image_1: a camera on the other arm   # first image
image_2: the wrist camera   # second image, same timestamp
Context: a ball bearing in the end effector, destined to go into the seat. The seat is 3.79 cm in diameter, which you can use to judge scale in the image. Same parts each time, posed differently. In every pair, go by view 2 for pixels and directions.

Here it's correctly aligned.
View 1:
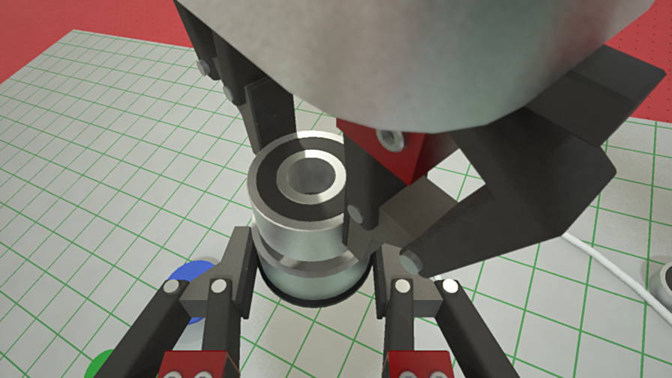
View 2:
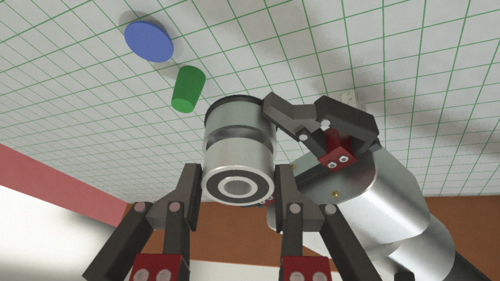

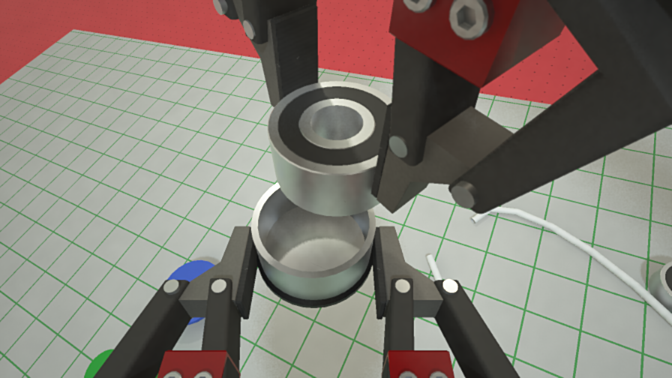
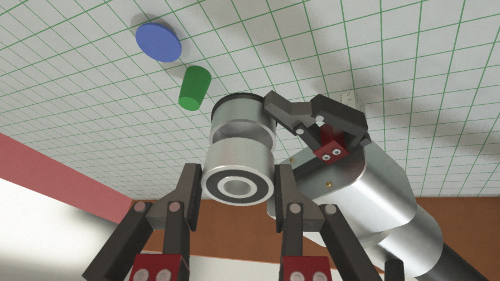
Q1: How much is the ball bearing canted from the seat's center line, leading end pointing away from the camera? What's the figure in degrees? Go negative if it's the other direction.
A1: 0
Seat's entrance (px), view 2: (242, 143)
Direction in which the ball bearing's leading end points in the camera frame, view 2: [0.06, -0.74, 0.67]

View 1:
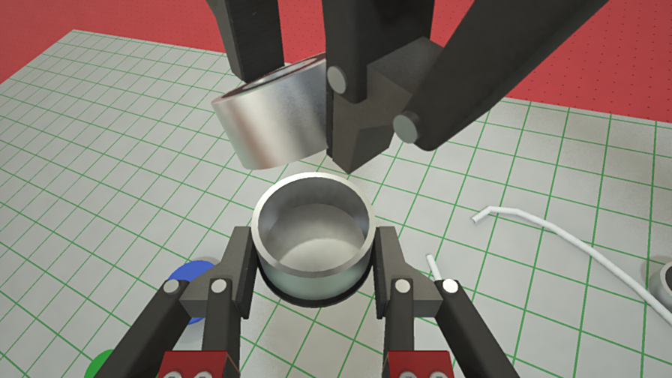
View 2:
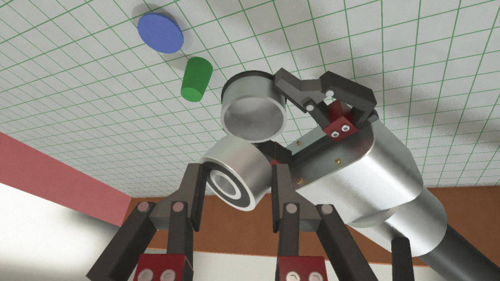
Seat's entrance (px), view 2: (253, 120)
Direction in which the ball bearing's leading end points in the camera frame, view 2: [0.58, -0.60, 0.55]
